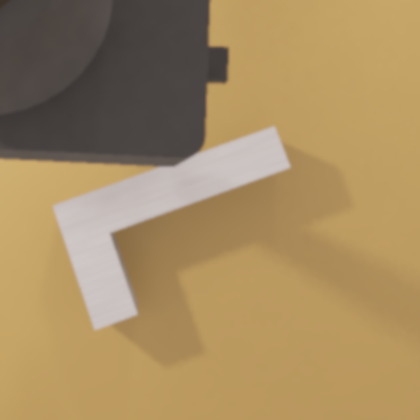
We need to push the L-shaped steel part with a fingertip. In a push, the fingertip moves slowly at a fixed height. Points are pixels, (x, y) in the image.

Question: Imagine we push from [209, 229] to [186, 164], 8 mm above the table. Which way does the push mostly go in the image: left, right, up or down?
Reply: up

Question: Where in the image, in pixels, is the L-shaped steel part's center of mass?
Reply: [153, 209]

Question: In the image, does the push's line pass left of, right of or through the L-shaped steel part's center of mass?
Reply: Right of it

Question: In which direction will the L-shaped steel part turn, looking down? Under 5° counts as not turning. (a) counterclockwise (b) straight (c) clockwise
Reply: a
